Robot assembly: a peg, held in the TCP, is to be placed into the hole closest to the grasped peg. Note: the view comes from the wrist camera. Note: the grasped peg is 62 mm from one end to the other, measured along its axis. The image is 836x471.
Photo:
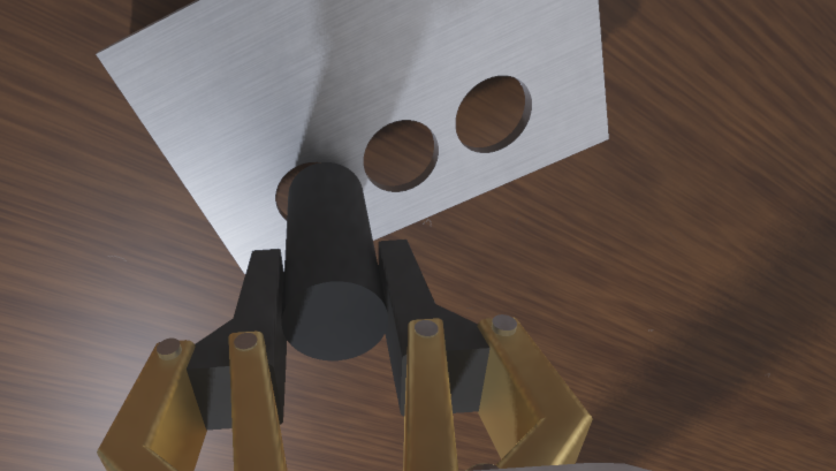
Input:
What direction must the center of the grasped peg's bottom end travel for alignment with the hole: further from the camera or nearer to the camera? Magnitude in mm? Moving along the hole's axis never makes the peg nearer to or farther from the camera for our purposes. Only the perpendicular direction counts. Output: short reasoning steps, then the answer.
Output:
Tip at (325, 197), hole at (313, 197)
Gap along the axis ≈ 3.2 mm
Pushed straight in, it lands at (324, 192)
Its miss has a component of 1.3 px nearer to the camera
Scale that way ≈ 2.62 px/mm
Offset = 1.3 / 2.62 = 0.5 mm
Final answer: Further, 0.5 mm
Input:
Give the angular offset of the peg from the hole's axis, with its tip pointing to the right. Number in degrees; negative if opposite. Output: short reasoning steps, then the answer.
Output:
Tip at (325, 197)
50 mm back along its center line: (332, 291)
If it were straight, that would be at (353, 289)
The difference has a component of 20.3 px to the left
At about 3.96 px/mm, that's 20.3 / 3.96 = 5.1 mm
Its rear end leans asin(5.1 / 50) = 6° that way, so its tip points to the right
Final answer: 6
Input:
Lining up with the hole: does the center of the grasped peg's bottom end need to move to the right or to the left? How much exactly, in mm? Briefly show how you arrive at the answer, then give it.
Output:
Tip at (325, 197), hole at (313, 197)
Gap along the axis ≈ 3.2 mm
Pushed straight in, it lands at (324, 192)
Its miss has a component of 12.3 px to the right
Scale that way ≈ 2.96 px/mm
Offset = 12.3 / 2.96 = 4.2 mm
Final answer: Left, 4.2 mm
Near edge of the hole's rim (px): (303, 163)
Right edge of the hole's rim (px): (349, 187)
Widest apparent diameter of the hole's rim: 75 px
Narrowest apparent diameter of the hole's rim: 66 px
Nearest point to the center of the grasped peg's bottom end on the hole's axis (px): (314, 201)
